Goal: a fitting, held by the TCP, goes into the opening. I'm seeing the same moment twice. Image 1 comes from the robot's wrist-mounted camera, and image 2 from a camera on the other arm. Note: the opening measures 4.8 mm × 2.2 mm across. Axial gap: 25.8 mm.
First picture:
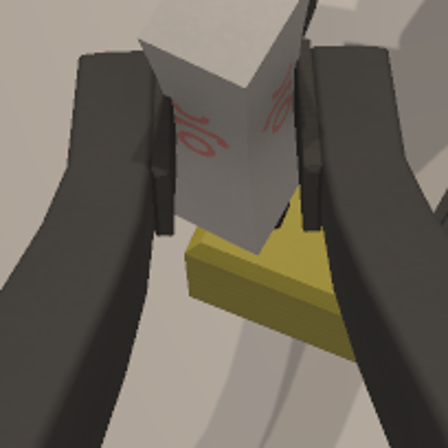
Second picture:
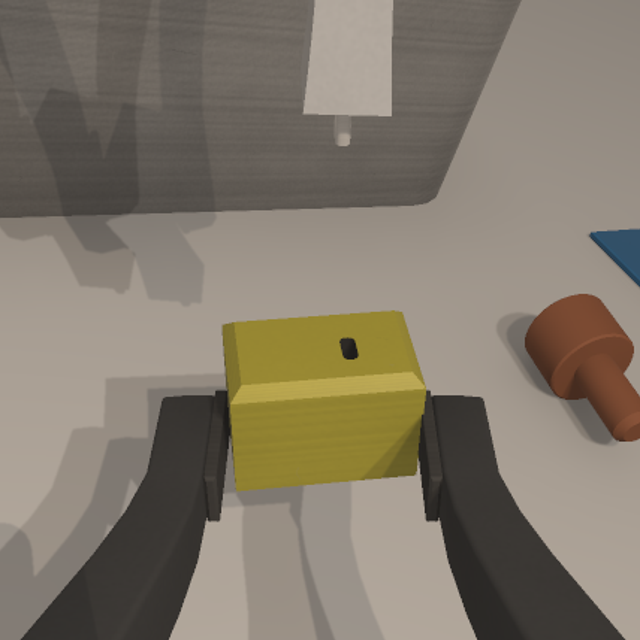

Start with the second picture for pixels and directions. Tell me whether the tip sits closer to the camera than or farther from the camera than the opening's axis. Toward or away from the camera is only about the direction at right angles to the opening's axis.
Farther
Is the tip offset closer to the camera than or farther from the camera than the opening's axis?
Farther
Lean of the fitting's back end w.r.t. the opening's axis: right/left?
Right
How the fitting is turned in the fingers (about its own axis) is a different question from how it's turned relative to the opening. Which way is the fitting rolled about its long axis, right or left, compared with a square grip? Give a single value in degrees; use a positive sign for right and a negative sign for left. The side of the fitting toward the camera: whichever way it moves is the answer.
-30
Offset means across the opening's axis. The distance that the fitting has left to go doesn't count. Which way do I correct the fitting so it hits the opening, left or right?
right
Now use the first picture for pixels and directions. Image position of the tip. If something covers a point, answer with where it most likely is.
[245, 209]
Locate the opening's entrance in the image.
[277, 213]
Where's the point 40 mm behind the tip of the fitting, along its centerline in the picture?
[229, 34]
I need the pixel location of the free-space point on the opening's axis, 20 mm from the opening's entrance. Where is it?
[280, 149]
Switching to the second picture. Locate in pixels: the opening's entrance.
[348, 348]
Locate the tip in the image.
[341, 138]
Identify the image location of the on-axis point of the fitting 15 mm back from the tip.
[349, 19]
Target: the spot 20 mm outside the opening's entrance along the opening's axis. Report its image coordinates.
[354, 223]
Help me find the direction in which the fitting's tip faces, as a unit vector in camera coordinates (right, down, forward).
[-0.04, 0.71, 0.70]
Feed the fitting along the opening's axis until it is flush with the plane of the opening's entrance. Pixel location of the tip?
[336, 300]
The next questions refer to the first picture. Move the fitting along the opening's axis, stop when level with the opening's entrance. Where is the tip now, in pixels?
[246, 285]
